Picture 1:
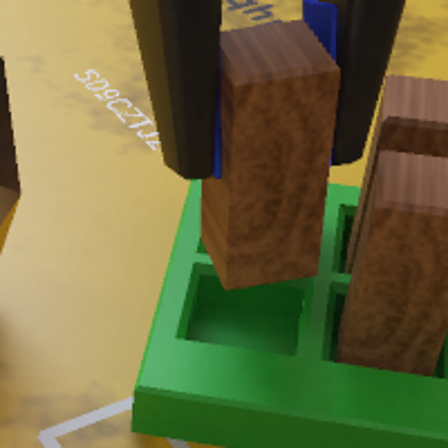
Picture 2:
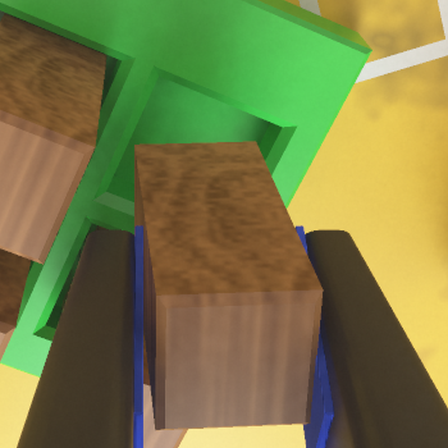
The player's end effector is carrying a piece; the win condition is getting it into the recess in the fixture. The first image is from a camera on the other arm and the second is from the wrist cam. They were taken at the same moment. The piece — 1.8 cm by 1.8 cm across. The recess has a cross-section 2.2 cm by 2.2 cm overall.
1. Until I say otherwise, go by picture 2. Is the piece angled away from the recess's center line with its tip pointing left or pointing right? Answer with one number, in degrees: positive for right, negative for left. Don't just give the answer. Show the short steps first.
Tip at (193, 194)
30 mm back along its center line: (221, 302)
If it were straight, that would be at (205, 297)
The difference has a component of 15.0 px right
At about 8.17 px/mm, that's 15.0 / 8.17 = 1.8 mm
Its tail end leans asin(1.8 / 30) = 3° that way, so its tip points left
Answer: -3
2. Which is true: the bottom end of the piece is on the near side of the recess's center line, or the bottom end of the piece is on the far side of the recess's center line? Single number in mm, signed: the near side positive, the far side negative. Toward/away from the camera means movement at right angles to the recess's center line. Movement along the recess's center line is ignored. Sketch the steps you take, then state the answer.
Picture 2: tip at (193, 194), recess at (193, 163)
Picture 1: tip at (257, 259), recess at (247, 307)
Let g be the gap along the axis, d the offset away from picture 2's camera, and s the offset to the right in picture 2
s ≈ -0.7 mm
In picture 2 it looks 4.7 mm out along the axis: 0.39 g + 0.92 d + 0.01 s = 4.7
In picture 1 it looks 9.4 mm out along the axis: 0.78 g + 0.54 d - 0.31 s = 9.4
Solving: g = 11.7 mm, d = 0.2 mm
Answer: -0.2
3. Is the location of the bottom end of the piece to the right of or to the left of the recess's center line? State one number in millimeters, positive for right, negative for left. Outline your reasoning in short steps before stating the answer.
Tip at (193, 194), recess at (193, 163)
Gap along the axis ≈ 11.7 mm
Pushed straight in, it lands at (189, 165)
Its miss has a component of 4.1 px left
Scale that way ≈ 6.12 px/mm
Offset = 4.1 / 6.12 = 0.7 mm
Answer: -0.7
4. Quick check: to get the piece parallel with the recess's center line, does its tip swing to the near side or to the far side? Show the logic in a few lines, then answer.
If it were straight, the piece would be seen about 25° from end-on
It's seen about 27° from end-on
Its tail end leans 27 - 25 = 2° to the far side, so its tip points to the near side
Answer: far side
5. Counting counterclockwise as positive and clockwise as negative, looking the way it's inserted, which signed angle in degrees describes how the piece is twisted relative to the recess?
23°
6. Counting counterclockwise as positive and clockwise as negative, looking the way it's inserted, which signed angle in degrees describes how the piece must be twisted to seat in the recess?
-23°
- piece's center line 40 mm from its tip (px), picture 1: (270, 64)
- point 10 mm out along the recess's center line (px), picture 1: (253, 267)
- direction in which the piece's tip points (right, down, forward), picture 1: [0.06, 0.68, 0.73]
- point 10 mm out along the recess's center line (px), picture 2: (196, 188)
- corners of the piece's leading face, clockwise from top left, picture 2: (140, 147), (247, 145), (243, 239), (140, 242)
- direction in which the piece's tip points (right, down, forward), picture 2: [-0.07, -0.40, 0.92]
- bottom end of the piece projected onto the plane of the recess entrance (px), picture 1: (249, 306)
